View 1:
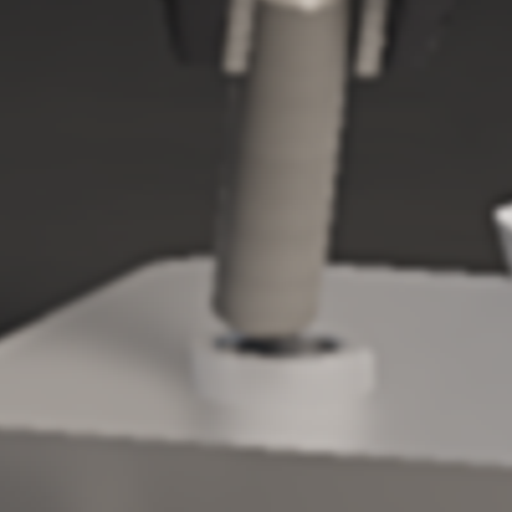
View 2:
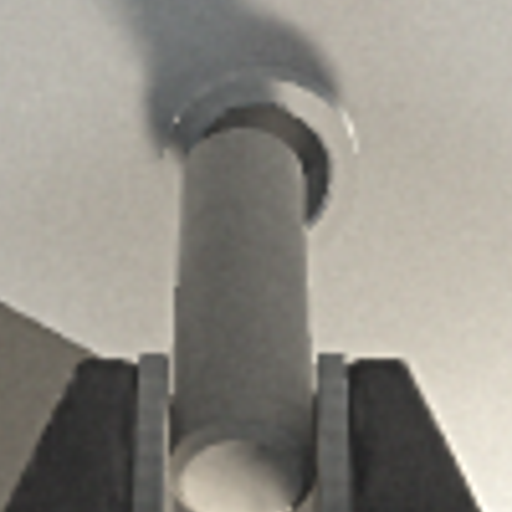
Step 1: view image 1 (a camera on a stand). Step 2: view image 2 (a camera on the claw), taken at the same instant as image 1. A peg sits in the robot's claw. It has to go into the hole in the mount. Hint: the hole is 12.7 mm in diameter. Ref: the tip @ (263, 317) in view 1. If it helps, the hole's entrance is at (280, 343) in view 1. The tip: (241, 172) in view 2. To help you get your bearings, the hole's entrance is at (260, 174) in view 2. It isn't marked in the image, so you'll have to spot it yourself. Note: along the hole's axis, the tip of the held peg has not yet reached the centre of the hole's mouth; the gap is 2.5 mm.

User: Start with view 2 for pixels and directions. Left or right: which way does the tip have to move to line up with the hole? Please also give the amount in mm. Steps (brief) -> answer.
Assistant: Tip at (241, 172), hole at (260, 174)
Gap along the axis ≈ 2.5 mm
Pushed straight in, it lands at (243, 164)
Its miss has a component of 18.5 px left
Scale that way ≈ 11.0 px/mm
Offset = 18.5 / 11.0 = 1.7 mm
=> right, 1.7 mm

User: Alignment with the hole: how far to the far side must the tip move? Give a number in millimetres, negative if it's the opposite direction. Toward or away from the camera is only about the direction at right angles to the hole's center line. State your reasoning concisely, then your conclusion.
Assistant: View 2: tip at (241, 172), hole at (260, 174)
View 1: tip at (263, 317), hole at (280, 343)
Let g be the gap along the axis, d the offset away from view 2's camera, and s the offset to the right in view 2
s ≈ -1.7 mm
In view 2 it looks 0.0 mm out along the axis: 0.29 g + 0.96 d + 0.02 s = 0.0
In view 1 it looks 2.6 mm out along the axis: 0.98 g - 0.21 d = 2.6
Solving: g = 2.5 mm, d = -0.7 mm
=> 0.7

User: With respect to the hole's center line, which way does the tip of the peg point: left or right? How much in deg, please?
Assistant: left, 6°

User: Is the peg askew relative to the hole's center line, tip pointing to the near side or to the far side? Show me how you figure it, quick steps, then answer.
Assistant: If it were straight, the peg would be seen about 17° from end-on
It's seen about 36° from end-on
Its back end leans 36 - 17 = 19° to the far side, so its tip points to the near side
=> near side
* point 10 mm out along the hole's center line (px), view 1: (279, 246)
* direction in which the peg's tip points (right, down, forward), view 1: [-0.13, 0.83, 0.54]
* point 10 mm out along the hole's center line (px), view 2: (255, 208)
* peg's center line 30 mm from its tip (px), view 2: (242, 398)
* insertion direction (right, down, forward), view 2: [0.09, -0.24, 0.97]
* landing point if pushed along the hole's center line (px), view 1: (263, 342)

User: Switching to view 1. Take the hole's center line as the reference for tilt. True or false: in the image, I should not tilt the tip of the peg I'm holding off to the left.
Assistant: True

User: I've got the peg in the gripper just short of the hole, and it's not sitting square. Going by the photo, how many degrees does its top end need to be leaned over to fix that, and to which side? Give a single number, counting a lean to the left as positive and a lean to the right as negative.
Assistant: 6°
